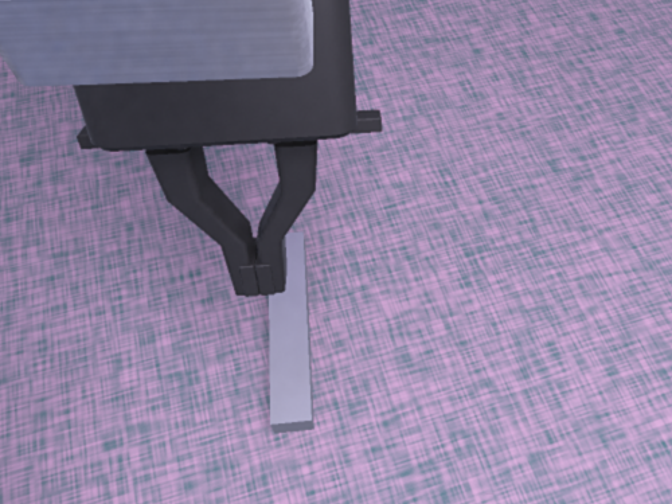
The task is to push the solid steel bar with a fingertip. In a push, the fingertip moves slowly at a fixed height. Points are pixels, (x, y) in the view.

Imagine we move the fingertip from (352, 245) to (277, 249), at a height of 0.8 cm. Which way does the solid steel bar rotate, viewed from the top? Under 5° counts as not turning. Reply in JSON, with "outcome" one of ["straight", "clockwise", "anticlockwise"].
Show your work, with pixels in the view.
In the view, it goes mostly left.
The center of mass is at (289, 325).
The push's line passes above the center of mass.
Pushing left, above the center of mass, turns it counterclockwise.
Answer: {"outcome": "anticlockwise"}
